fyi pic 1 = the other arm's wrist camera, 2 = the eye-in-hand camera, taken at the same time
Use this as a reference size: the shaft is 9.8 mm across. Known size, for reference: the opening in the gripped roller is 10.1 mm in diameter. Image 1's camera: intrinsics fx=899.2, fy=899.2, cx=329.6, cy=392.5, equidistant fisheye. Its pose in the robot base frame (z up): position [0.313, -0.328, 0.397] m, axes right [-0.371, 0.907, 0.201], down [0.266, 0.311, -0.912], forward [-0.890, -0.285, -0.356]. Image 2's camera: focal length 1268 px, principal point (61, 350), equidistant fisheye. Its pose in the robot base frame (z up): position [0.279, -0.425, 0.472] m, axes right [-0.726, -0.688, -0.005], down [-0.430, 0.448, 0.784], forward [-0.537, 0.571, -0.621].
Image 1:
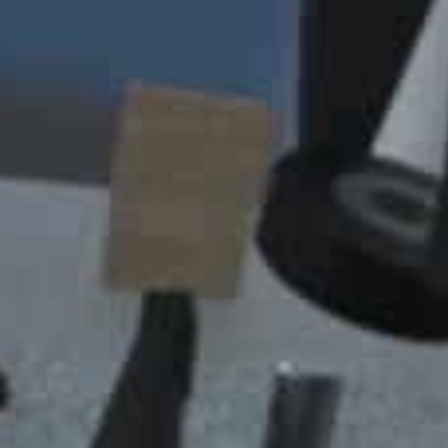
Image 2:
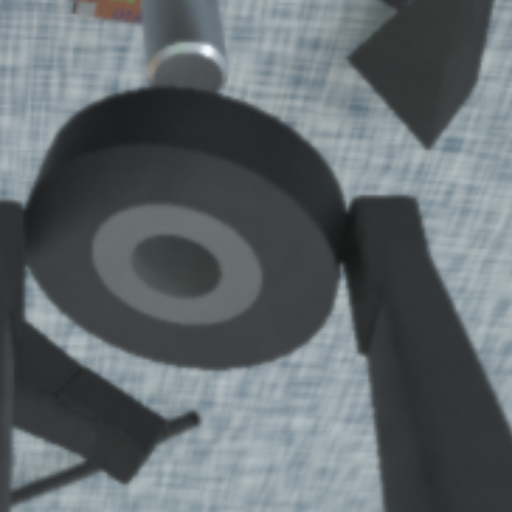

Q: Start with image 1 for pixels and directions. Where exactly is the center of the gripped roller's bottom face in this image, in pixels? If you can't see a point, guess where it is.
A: (377, 270)

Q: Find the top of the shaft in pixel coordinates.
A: (313, 364)

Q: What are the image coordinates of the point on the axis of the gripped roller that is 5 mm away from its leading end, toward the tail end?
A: (390, 239)

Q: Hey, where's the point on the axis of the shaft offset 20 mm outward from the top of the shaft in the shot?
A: (343, 222)

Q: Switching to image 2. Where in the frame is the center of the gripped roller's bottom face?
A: (194, 203)

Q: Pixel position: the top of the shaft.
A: (187, 79)

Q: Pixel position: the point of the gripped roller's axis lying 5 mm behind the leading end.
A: (185, 234)

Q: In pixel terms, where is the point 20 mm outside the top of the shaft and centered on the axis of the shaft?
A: (200, 199)

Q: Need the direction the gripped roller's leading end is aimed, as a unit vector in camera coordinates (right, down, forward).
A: [0.27, -0.77, 0.58]

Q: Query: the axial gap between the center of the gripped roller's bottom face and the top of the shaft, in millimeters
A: 14.0

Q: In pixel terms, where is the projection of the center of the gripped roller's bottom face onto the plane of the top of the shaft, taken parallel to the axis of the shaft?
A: (186, 121)

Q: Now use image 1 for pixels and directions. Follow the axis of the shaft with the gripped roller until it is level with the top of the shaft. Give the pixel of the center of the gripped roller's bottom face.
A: (355, 366)

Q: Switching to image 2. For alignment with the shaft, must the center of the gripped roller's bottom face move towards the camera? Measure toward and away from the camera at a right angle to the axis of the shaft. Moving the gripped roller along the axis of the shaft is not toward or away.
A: Yes

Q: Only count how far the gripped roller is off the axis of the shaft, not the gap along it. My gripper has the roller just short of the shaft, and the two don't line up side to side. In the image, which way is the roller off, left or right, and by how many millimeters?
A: Left, 0.7 mm

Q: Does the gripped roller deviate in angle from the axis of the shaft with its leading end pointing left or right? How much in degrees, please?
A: 15 degrees right
